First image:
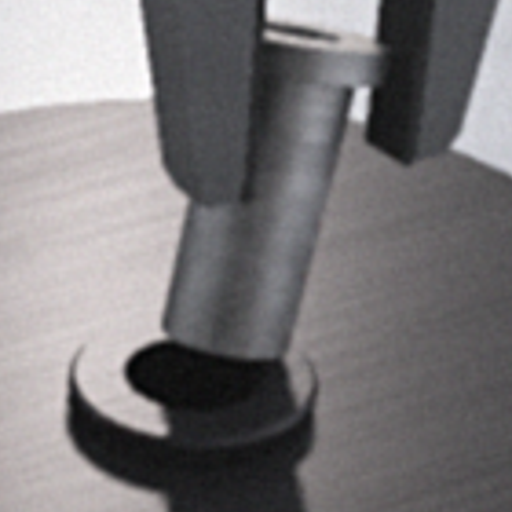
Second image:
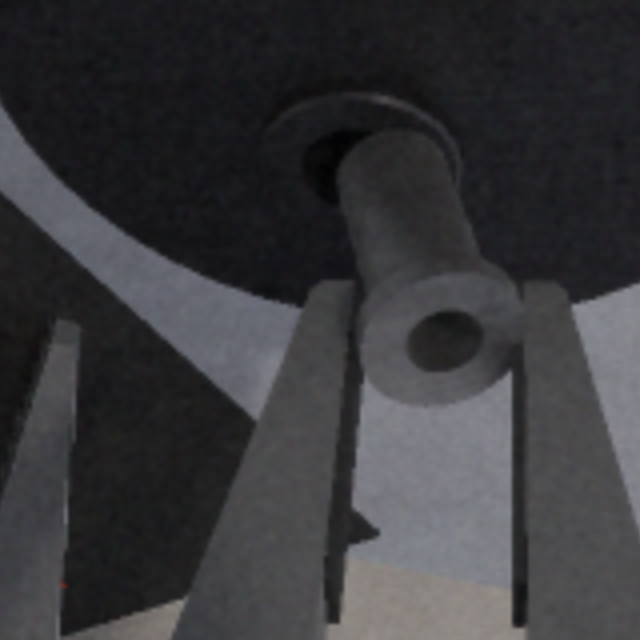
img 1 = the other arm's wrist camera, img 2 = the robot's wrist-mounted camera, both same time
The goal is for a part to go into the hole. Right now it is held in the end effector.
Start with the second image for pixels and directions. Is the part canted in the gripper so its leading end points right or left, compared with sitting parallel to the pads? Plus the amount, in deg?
Left, 14°

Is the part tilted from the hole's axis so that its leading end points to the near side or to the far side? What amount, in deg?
Far side, 12°

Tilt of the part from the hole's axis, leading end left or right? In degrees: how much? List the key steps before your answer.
Leading end at (391, 175)
10 mm back along its center line: (417, 255)
If it were straight, that would be at (384, 275)
The difference has a component of 31.1 px right
At about 13.61 px/mm, that's 31.1 / 13.61 = 2.3 mm
Its back end leans asin(2.3 / 10) = 13° that way, so its leading end points left
So: Left, 13°
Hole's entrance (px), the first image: (193, 373)
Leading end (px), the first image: (224, 337)
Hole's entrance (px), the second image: (358, 170)
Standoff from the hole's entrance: 1.5 mm
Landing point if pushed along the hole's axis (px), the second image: (392, 162)
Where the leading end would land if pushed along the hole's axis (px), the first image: (222, 356)

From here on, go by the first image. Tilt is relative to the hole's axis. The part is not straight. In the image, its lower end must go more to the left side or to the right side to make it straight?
right
